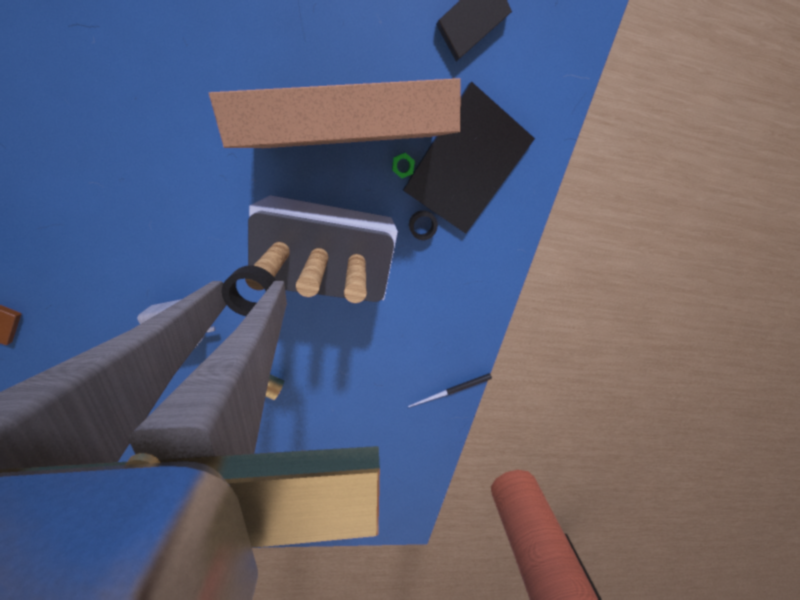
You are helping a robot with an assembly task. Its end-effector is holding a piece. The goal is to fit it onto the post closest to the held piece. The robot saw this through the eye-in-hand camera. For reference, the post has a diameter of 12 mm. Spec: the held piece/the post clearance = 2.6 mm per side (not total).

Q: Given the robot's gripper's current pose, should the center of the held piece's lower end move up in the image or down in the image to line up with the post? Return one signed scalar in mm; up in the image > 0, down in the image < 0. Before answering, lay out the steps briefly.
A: Leading end at (254, 287), post at (257, 279)
Gap along the axis ≈ 5.3 mm
Pushed straight on, it lands at (257, 283)
Its miss has a component of 3.3 px down in the image
Scale that way ≈ 1.82 px/mm
Offset = 3.3 / 1.82 = 1.8 mm
=> 1.8
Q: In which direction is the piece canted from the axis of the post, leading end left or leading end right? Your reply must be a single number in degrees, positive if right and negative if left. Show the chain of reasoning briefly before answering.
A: Leading end at (254, 287)
10 mm back along its center line: (248, 295)
If it were straight, that would be at (248, 295)
The difference has a component of 0.1 px right
At about 2.18 px/mm, that's 0.1 / 2.18 = 0.0 mm
Its tail end leans asin(0.0 / 10) = 0° that way
=> 0
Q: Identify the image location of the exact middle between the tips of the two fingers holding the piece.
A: (251, 292)
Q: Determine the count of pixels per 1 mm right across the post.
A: 2.0
